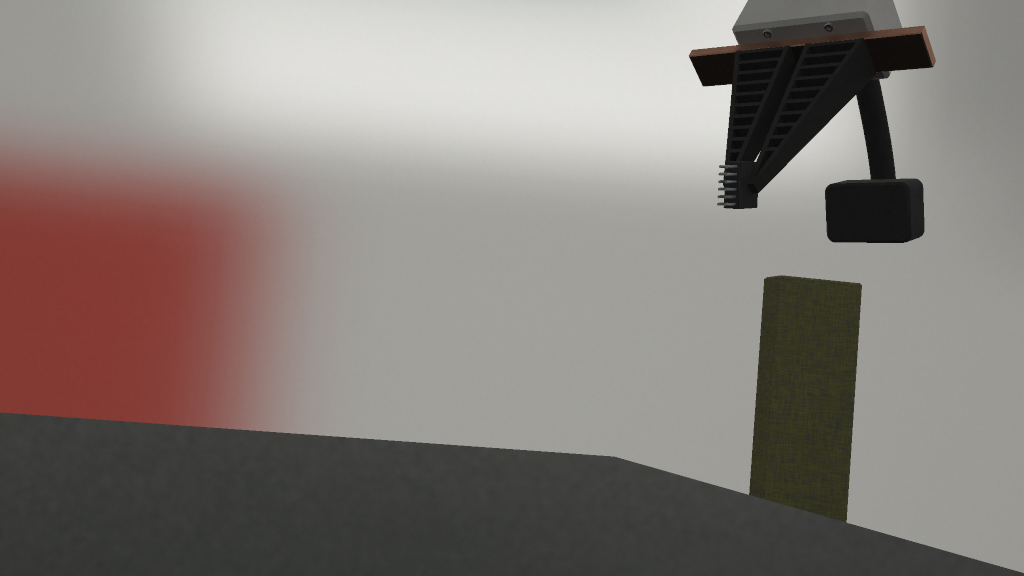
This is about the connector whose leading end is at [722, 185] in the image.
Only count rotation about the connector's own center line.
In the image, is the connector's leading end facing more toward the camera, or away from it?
Toward
